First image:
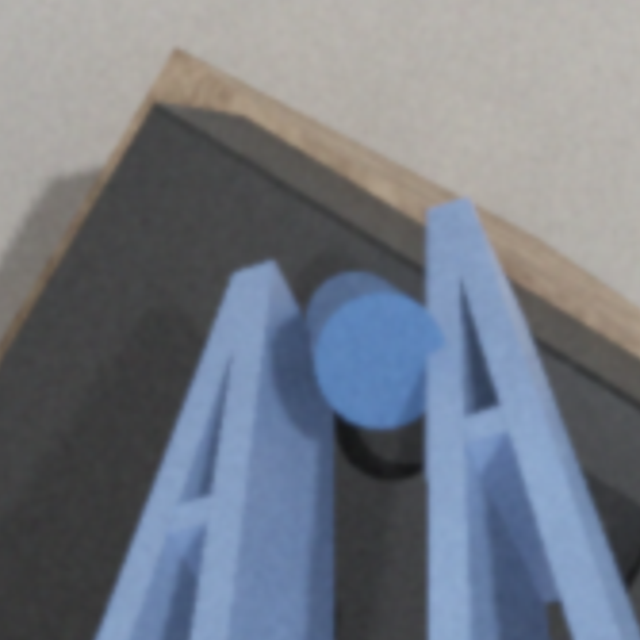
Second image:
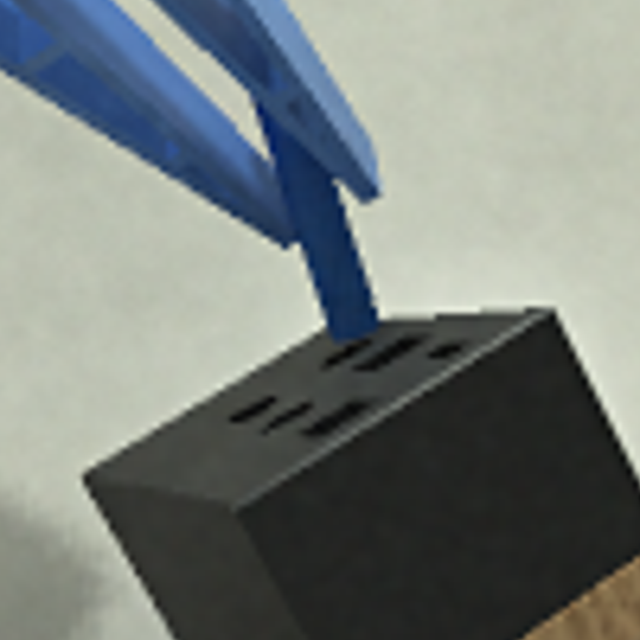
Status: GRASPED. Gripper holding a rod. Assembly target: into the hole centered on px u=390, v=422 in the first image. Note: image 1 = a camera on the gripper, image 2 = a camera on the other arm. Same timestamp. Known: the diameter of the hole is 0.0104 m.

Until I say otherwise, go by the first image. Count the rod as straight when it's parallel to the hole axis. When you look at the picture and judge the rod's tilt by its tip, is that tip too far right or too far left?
The tip is too far left.
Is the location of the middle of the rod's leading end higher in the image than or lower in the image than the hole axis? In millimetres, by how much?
8.8 mm higher
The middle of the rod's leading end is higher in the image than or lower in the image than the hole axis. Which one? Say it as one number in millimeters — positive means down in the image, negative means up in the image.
-8.8
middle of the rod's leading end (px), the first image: [356, 322]
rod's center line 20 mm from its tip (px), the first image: [366, 337]
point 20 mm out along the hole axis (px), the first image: [354, 452]
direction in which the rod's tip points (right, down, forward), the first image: [-0.05, 0.11, 0.99]
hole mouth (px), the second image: [345, 353]
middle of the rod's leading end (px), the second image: [356, 331]
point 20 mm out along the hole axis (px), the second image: [289, 246]
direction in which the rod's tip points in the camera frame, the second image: [0.28, 0.89, 0.35]
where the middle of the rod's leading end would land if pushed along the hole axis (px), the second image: [359, 336]
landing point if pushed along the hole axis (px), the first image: [358, 321]
